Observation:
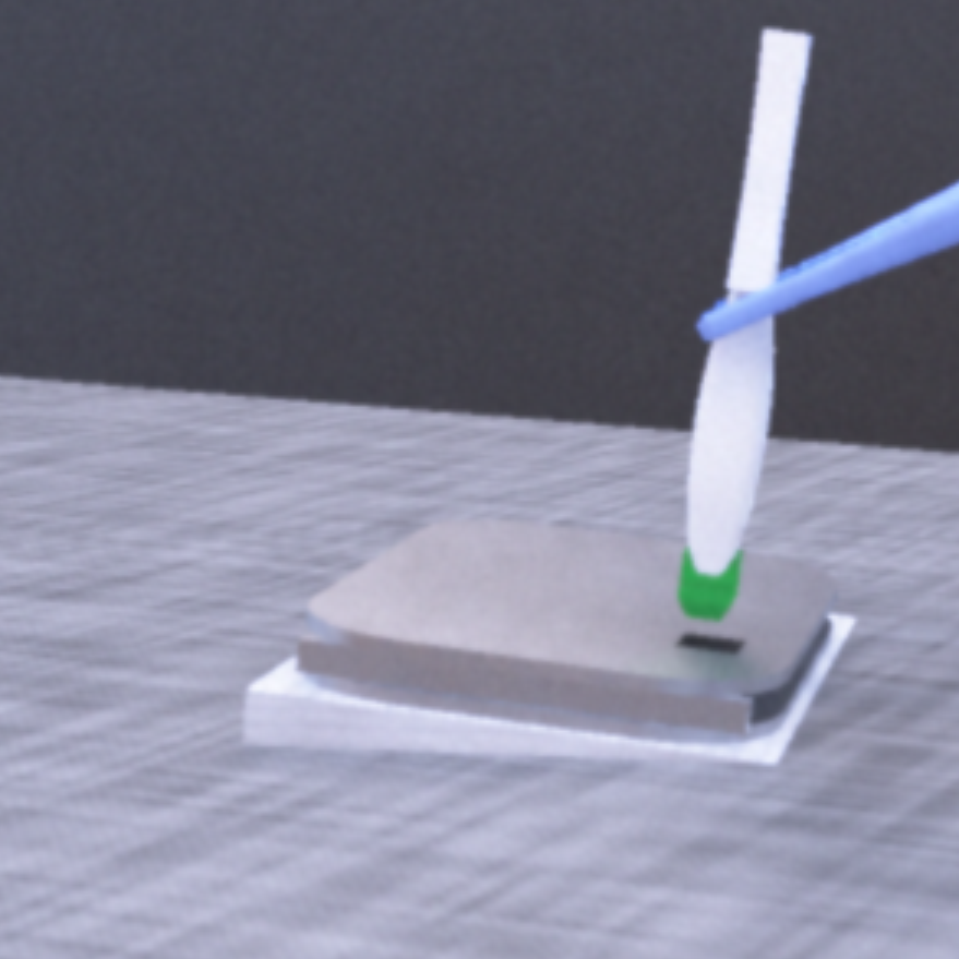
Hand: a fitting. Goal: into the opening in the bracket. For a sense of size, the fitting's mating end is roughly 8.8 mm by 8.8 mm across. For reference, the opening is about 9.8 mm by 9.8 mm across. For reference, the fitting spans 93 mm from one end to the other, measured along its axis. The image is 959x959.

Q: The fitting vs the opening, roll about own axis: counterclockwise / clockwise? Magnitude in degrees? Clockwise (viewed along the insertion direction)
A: Can't tell exactly from this view: somewhere between 8° clockwise and 20° counterclockwise. A closer look or another angle would help.
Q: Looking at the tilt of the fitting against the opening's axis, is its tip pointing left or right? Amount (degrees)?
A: 0°
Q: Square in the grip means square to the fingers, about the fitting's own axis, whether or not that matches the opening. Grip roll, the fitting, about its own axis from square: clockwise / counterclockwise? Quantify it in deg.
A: Unclear from this view: probably between 13° clockwise and 15° counterclockwise. I'd look again from closer, or from another side.
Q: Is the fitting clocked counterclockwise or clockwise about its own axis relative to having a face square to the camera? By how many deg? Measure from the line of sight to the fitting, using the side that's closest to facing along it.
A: Unclear from this view: somewhere between 11° clockwise and 17° counterclockwise. A closer look or another angle would help.
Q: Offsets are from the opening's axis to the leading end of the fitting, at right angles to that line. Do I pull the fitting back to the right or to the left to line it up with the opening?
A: right
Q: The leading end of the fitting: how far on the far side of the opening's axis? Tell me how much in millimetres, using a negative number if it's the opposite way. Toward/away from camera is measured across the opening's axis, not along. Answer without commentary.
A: 2.2
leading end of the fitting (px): [704, 616]
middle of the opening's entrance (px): [711, 643]
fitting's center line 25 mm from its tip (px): [727, 459]
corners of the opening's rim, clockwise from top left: [685, 632], [746, 641], [737, 654], [674, 645]
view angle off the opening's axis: 77°
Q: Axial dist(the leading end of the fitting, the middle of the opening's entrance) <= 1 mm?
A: no
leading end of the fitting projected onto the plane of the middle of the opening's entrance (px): [701, 639]
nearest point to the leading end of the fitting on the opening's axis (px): [714, 620]
